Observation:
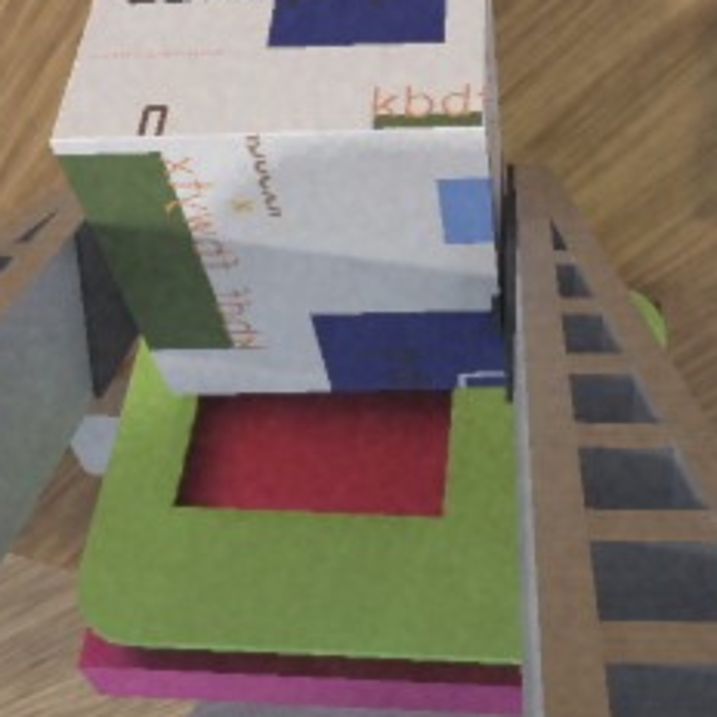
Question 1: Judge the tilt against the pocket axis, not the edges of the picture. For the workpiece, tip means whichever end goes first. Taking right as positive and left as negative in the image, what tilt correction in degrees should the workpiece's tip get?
-2°

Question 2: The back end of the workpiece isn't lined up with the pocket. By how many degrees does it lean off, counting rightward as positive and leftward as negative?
-2°

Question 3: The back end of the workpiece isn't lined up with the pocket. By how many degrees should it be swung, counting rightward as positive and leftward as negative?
+2°

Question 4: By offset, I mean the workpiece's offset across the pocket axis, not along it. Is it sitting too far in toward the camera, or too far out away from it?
Too far in toward the camera

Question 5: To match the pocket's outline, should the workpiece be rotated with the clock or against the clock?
with

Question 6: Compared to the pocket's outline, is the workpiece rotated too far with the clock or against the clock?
against

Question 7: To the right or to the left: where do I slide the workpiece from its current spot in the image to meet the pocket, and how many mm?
To the left, 7 mm

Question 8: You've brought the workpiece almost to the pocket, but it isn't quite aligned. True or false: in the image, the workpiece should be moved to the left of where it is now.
True
